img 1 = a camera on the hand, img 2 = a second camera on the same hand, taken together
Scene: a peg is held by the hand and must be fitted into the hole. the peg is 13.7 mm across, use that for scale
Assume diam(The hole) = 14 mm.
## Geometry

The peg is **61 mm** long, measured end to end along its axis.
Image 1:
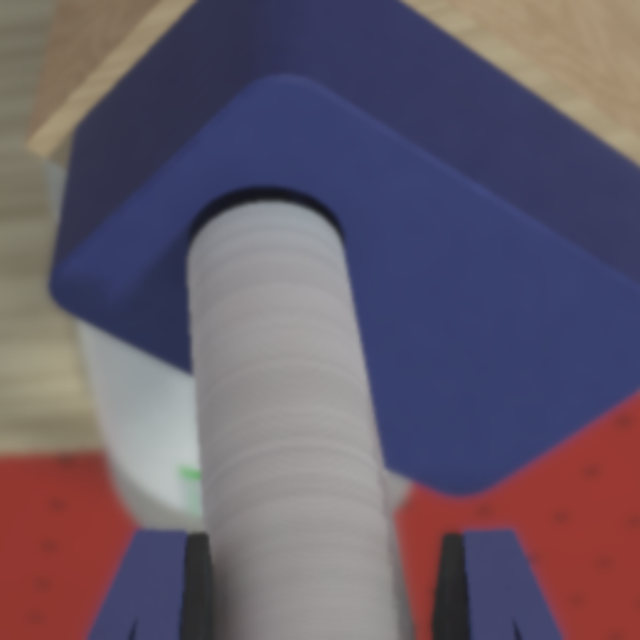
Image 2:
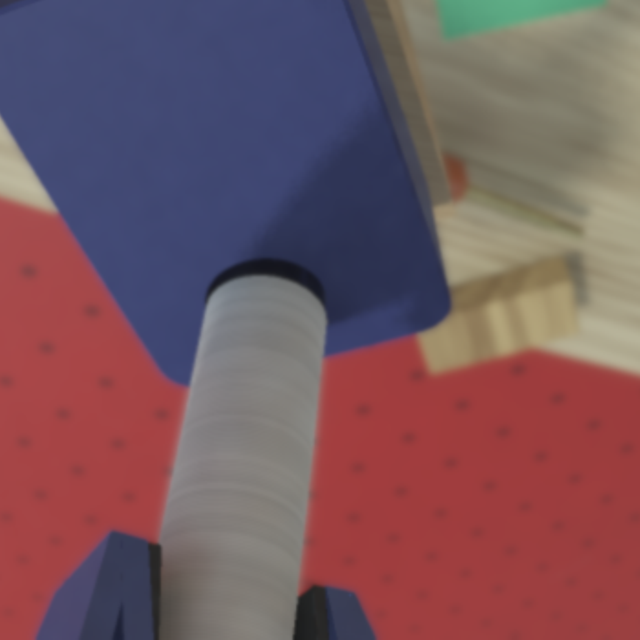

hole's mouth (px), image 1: (266, 242)
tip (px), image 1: (265, 262)
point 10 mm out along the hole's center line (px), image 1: (265, 326)
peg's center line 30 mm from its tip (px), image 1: (298, 532)
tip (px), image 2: (266, 318)
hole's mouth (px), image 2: (265, 302)
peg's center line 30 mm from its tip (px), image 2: (230, 548)
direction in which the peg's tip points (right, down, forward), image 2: [0.15, -0.60, 0.79]
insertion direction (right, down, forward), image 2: [0.03, -0.57, 0.82]
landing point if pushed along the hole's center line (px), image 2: (265, 302)
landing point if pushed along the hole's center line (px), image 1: (266, 242)
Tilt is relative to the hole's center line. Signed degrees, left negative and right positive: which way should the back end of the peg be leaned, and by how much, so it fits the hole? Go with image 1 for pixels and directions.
-5°
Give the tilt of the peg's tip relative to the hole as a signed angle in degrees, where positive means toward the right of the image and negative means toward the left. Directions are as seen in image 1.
-5°
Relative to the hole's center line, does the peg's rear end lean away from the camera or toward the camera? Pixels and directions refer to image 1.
toward
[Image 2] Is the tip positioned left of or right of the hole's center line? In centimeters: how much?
0.0 cm
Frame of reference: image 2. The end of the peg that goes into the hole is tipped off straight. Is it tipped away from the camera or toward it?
toward
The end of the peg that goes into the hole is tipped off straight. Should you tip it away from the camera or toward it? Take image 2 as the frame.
away
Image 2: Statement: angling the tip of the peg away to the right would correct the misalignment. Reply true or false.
false
